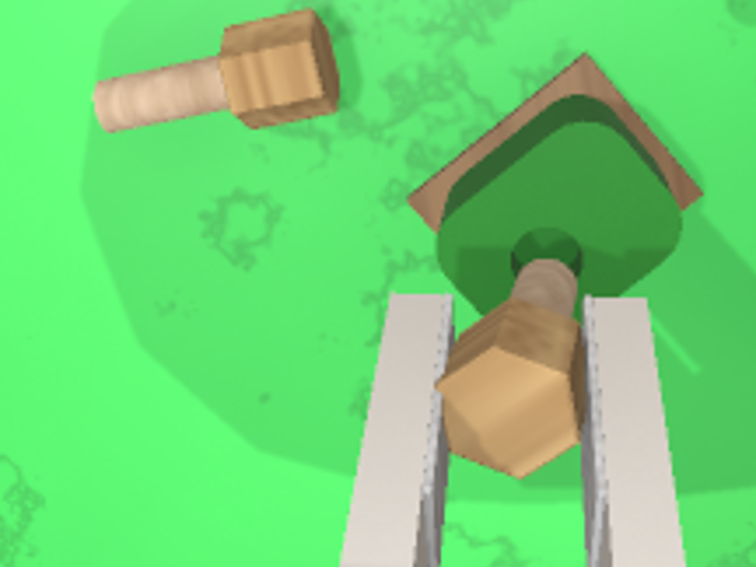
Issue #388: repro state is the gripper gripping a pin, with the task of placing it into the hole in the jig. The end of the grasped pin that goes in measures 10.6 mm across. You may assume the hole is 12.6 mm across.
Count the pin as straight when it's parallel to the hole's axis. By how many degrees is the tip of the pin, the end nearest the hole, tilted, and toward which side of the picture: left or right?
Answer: 7° to the right
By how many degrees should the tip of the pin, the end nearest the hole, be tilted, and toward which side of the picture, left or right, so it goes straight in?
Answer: 7° to the left
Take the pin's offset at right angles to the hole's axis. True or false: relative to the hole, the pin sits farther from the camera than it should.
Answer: True
